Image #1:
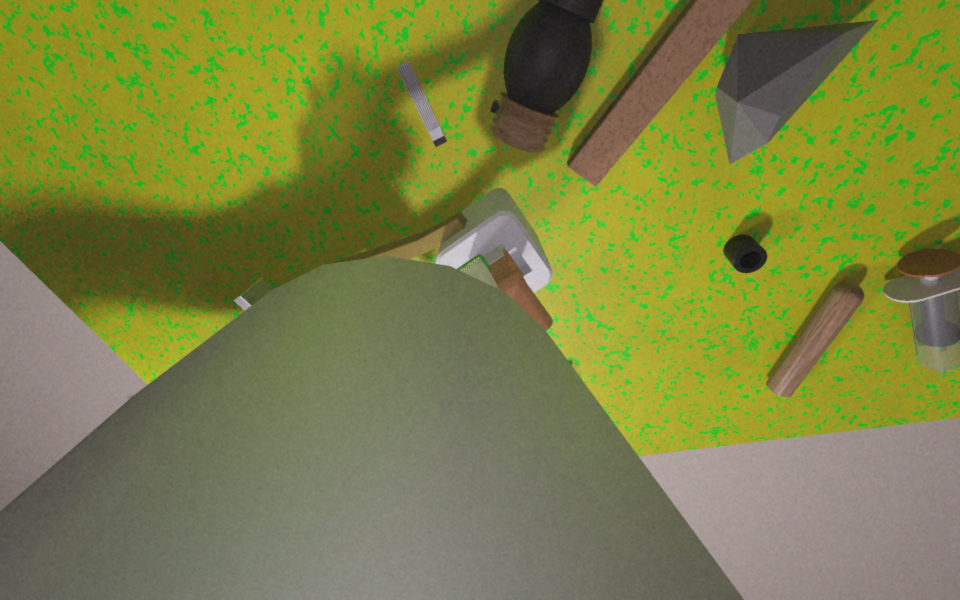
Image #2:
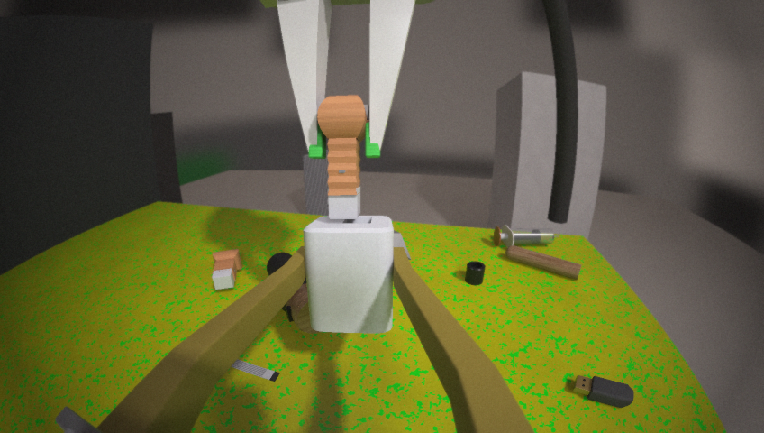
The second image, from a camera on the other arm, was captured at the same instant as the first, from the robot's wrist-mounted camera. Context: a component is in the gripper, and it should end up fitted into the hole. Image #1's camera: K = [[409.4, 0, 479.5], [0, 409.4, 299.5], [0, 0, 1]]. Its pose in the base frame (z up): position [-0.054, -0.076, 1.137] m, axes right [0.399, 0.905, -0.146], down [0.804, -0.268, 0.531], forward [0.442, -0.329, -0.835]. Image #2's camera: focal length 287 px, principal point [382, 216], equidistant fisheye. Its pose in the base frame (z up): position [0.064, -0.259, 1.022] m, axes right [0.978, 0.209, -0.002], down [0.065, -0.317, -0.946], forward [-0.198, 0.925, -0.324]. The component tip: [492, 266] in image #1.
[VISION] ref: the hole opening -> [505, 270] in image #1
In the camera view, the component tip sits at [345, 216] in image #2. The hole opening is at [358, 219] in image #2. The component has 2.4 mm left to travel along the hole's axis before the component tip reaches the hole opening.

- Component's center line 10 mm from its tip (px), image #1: [493, 275]
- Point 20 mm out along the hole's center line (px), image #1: [508, 289]
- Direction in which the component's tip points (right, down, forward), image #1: [-0.01, -0.44, 0.90]
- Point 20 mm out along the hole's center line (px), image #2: [357, 181]
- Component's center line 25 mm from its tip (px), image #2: [345, 167]
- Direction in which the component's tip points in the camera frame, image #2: [0.00, 0.99, 0.14]
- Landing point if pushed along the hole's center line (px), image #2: [345, 220]
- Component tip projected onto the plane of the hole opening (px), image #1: [492, 264]
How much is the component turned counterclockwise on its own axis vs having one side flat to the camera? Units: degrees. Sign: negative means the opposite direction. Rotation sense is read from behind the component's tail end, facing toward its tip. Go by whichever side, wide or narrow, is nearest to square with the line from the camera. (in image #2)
-8
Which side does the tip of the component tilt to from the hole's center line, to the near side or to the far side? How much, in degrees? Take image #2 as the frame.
0 deg
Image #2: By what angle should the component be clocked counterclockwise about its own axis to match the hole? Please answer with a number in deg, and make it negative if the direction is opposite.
0
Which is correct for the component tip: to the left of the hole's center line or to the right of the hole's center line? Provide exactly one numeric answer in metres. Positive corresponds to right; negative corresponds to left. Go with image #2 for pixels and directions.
-0.0064
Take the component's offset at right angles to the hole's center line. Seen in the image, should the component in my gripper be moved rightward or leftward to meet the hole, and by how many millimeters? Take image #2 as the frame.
Rightward, 6.4 mm
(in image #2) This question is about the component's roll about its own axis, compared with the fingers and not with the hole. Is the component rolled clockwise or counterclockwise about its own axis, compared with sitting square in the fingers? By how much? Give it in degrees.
0 deg
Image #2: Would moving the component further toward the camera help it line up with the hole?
No
